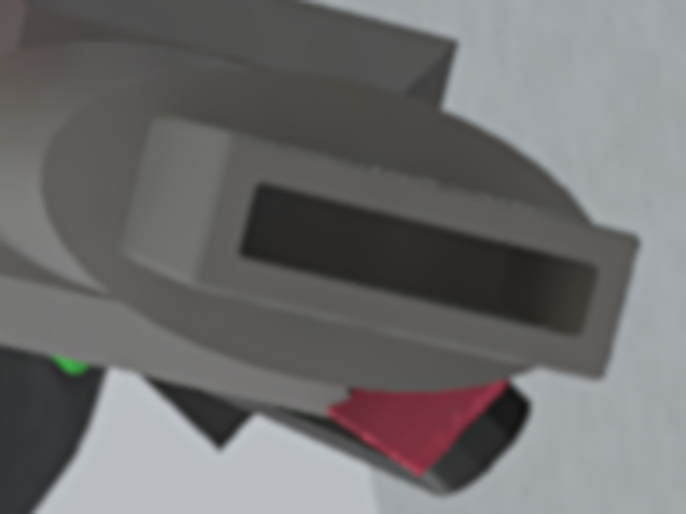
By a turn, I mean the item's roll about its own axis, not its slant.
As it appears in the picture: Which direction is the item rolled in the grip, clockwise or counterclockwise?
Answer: counterclockwise
